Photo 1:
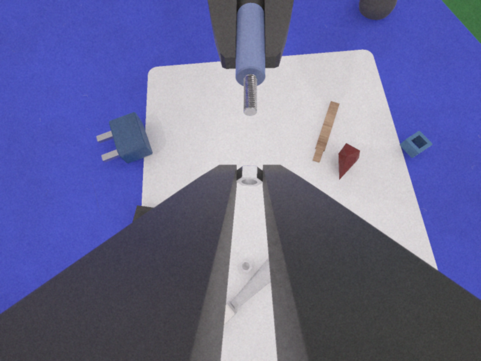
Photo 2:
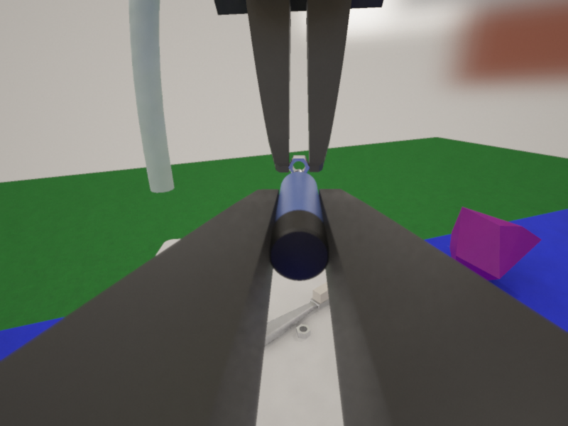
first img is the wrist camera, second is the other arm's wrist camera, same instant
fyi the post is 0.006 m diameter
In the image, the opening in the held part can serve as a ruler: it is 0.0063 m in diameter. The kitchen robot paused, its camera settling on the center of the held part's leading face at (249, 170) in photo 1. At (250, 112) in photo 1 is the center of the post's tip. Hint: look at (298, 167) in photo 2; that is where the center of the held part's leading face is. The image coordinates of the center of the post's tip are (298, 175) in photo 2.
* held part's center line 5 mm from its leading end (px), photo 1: (249, 181)
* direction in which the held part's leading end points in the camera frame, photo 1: [0.06, -0.93, 0.35]
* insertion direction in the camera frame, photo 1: [0.02, -0.94, 0.33]
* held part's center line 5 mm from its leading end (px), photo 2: (299, 164)
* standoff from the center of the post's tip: 25.4 mm
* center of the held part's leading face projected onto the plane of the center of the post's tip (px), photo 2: (298, 181)
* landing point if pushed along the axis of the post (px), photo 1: (250, 115)
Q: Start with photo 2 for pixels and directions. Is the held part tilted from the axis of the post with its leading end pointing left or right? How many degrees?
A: 2.4° left
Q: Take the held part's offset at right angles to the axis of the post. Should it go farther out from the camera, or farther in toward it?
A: Farther in toward the camera, 2.7 mm.
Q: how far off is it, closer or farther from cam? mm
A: farther, 2.7 mm
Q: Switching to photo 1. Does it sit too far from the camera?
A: Yes.
